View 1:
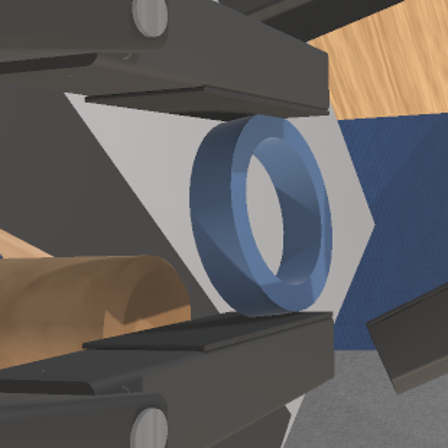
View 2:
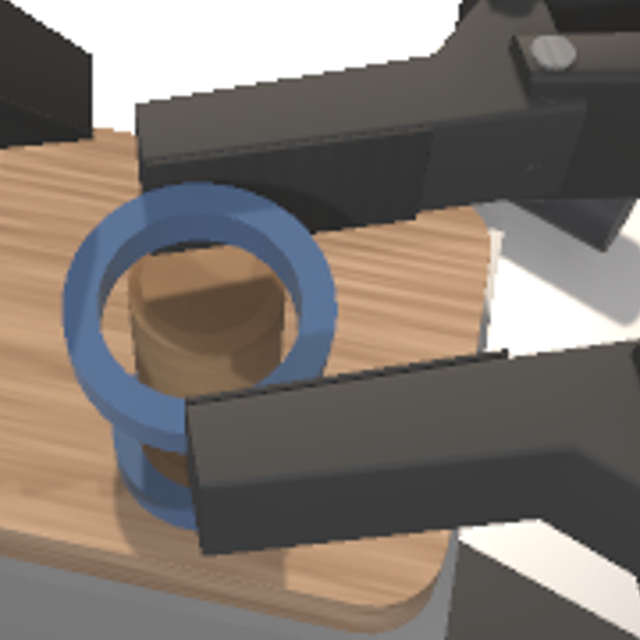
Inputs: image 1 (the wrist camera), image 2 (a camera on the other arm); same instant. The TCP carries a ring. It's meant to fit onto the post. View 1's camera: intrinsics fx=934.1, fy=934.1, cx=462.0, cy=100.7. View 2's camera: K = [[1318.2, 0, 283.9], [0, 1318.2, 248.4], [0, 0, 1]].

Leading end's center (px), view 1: [246, 218]
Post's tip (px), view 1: [159, 324]
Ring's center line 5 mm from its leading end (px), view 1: [279, 211]
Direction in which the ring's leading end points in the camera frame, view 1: [-0.94, 0.22, 0.28]
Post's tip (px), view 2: [206, 278]
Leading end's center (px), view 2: [199, 327]
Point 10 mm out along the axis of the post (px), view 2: [205, 225]
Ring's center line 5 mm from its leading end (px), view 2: [200, 307]
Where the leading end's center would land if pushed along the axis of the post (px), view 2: [201, 385]
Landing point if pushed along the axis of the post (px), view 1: [171, 220]

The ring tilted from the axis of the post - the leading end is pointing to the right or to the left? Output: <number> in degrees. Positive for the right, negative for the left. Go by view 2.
-1.3

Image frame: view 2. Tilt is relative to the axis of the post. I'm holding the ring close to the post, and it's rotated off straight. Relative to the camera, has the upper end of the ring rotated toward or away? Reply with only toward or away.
toward

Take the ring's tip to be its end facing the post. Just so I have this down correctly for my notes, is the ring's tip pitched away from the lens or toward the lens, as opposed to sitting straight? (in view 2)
Away

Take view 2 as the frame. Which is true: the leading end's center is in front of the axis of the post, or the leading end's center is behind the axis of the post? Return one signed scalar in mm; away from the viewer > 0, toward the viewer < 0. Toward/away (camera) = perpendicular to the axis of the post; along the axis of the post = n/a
-13.7

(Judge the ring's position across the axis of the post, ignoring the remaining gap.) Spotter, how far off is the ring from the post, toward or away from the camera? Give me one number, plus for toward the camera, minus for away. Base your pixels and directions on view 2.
+13.7 mm

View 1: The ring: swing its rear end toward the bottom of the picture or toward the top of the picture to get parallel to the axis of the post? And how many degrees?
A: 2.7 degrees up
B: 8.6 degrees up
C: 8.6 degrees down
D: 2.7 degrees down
C

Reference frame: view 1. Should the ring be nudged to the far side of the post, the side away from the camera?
No
